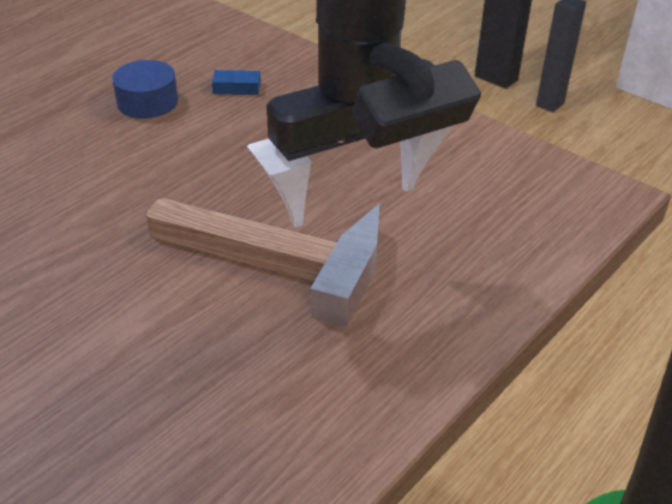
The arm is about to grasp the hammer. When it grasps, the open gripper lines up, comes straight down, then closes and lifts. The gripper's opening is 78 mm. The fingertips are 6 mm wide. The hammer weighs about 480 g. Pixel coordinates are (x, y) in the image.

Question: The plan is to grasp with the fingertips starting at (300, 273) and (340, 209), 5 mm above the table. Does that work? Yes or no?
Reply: No
